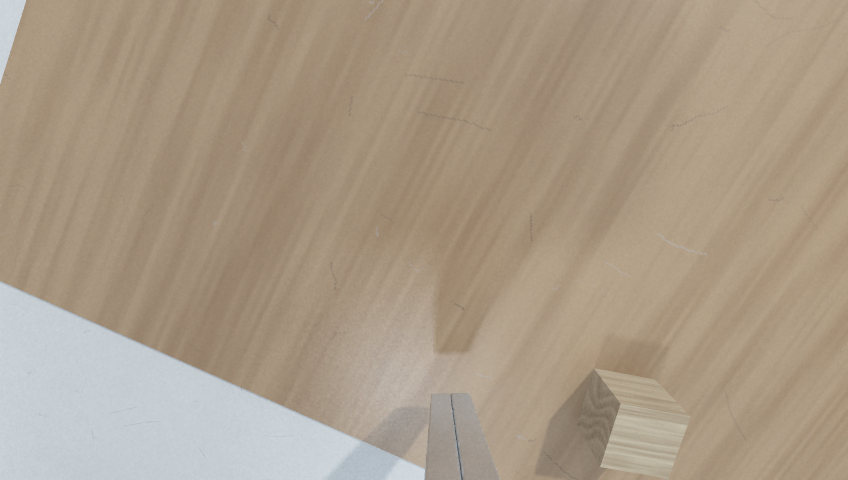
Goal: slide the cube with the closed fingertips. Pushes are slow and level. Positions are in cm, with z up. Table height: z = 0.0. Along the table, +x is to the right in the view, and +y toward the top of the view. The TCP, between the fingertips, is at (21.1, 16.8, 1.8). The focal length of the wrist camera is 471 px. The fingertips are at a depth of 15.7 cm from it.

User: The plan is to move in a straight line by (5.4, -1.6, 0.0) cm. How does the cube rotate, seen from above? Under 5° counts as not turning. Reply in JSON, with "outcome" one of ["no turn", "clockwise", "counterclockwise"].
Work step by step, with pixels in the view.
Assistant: The push goes from (450, 399) to (606, 442).
In the view, it goes mostly right.
The center of mass is at (629, 420). Projected to the push's height, it's at (637, 431).
The push's line passes below the center of mass.
Pushing right, below the center of mass, turns it counterclockwise.
Answer: {"outcome": "counterclockwise"}
